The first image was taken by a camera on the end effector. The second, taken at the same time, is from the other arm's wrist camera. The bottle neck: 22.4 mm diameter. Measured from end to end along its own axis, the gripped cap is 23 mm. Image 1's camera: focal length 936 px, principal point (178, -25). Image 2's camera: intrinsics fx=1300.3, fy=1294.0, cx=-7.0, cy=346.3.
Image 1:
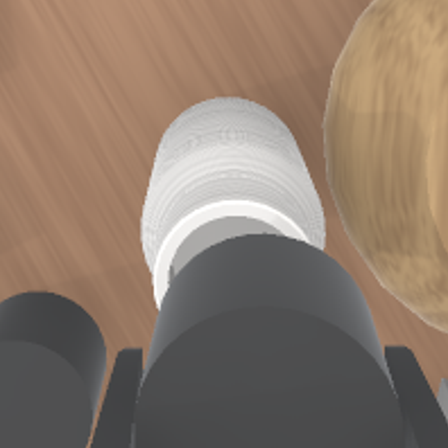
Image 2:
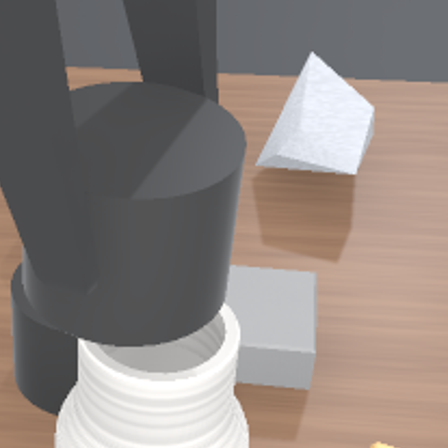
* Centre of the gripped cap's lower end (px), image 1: (264, 340)
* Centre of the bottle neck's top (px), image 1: (236, 283)
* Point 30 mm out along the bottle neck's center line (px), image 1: (245, 394)
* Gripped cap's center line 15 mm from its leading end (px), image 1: (266, 400)
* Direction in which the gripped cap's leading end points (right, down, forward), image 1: [0.08, -0.05, 1.00]
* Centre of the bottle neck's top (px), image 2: (158, 327)
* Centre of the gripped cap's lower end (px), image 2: (124, 282)
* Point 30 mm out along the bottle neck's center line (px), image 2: (170, 146)
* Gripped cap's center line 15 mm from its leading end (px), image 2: (130, 189)
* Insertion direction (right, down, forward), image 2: [0.04, 0.73, 0.68]
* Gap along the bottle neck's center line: 8.4 mm
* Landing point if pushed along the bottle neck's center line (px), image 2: (122, 328)
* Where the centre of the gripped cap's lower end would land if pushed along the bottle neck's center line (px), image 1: (260, 312)
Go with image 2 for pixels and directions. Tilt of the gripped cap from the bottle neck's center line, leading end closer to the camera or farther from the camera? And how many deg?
2 deg closer
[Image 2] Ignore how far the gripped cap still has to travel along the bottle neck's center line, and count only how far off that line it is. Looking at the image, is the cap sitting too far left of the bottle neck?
Yes
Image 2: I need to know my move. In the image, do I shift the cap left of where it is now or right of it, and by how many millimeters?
Right of it, 5.0 mm
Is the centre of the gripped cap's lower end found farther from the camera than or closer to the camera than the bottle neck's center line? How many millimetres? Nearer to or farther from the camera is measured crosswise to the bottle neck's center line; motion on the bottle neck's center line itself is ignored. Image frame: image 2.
0.7 mm closer
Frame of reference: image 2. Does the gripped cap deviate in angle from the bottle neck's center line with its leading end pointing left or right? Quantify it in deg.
1 deg left
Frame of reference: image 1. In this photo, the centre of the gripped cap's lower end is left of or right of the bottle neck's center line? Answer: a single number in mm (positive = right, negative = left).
2.7
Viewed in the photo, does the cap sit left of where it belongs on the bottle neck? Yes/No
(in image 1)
No
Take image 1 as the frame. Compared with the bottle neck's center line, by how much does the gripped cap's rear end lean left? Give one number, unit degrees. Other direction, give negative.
3
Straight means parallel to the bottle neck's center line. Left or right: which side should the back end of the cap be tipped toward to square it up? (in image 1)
Right
